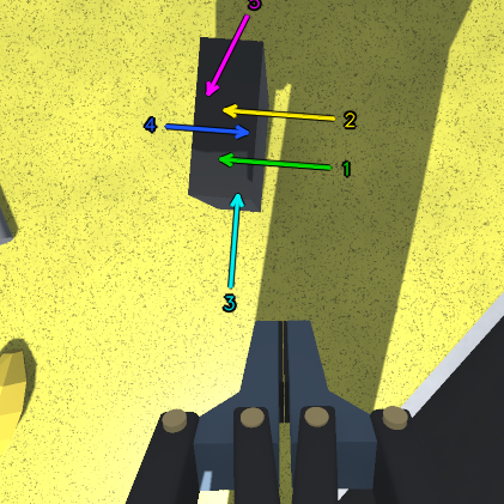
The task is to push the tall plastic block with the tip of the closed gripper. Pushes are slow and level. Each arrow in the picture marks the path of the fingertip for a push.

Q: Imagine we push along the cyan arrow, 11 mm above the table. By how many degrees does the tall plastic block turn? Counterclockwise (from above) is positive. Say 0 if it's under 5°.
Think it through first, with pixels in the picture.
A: The push goes from [230, 286] to [237, 195].
In the picture, it goes mostly up.
The center of mass is at [236, 141]. Projected to the push's height, it's at [241, 153].
The push's line passes through the center of mass.
Pushing up, through the center of mass, slides it with almost no turn.
Answer: 0
